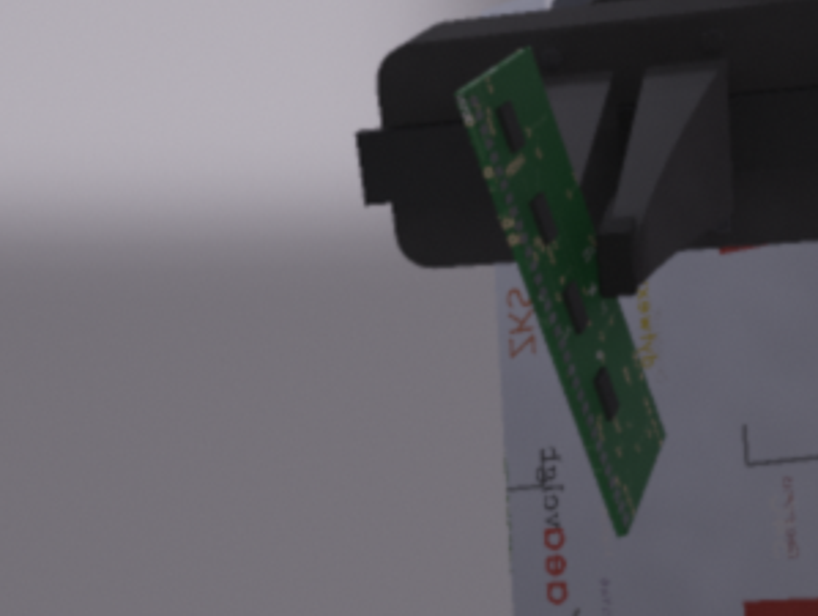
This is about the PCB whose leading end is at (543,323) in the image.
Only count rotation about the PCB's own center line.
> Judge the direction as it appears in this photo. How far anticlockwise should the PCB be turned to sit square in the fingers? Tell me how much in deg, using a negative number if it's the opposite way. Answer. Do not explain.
-15

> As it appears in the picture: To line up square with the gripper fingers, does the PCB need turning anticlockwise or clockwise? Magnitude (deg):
clockwise, 15°

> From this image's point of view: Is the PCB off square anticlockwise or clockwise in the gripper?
anticlockwise
